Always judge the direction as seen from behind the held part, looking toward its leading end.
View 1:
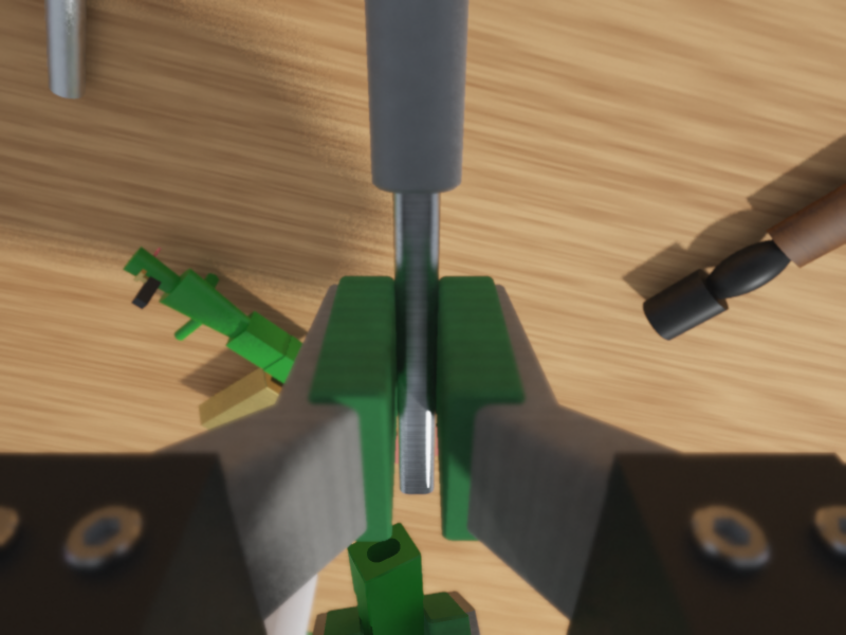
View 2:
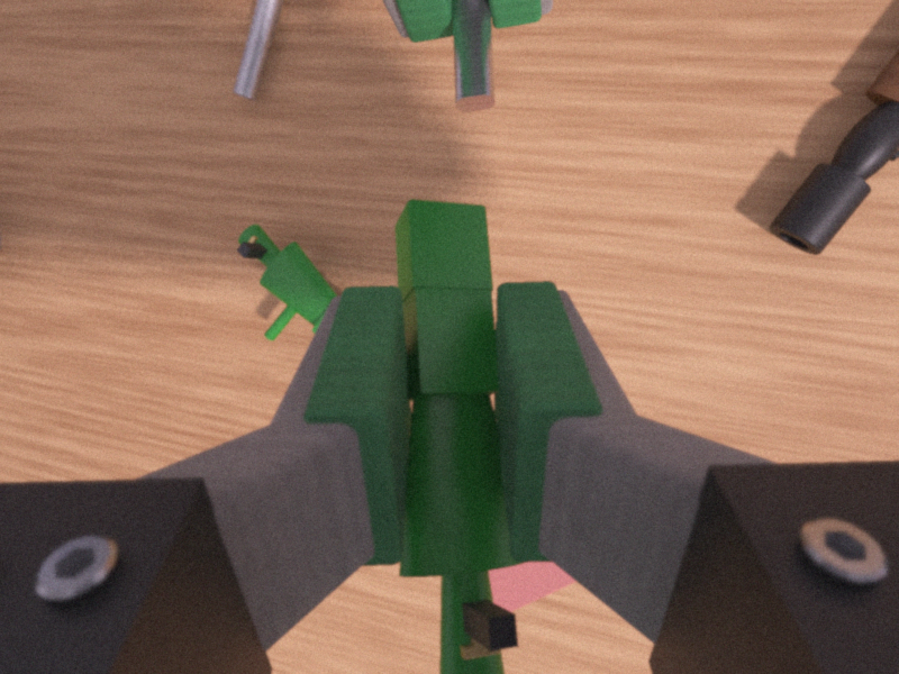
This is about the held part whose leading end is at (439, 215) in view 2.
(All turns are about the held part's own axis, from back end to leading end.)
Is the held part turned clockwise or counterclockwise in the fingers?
Clockwise
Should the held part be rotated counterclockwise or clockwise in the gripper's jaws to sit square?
Counterclockwise
